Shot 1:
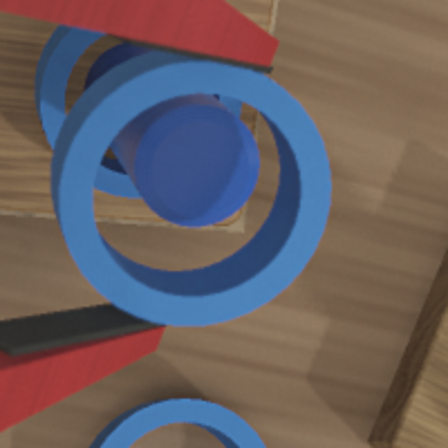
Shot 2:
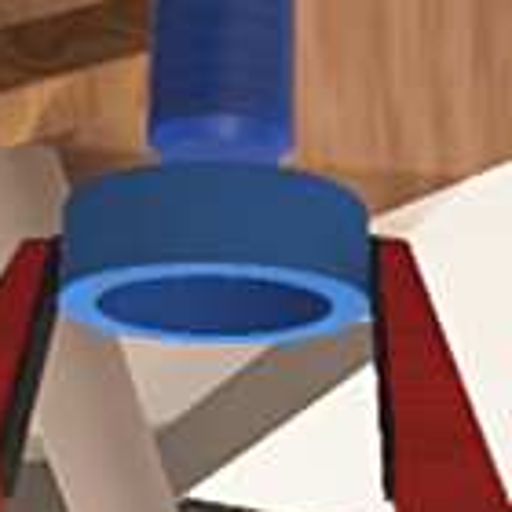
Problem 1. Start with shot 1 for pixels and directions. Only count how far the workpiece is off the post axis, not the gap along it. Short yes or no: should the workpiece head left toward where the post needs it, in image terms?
No
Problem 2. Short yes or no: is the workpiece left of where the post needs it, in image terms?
Yes
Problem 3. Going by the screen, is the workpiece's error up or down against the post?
The error is up on the screen.
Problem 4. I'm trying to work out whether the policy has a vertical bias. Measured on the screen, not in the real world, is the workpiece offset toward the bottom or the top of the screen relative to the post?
Top
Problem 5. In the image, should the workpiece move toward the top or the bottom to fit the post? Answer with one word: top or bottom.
bottom
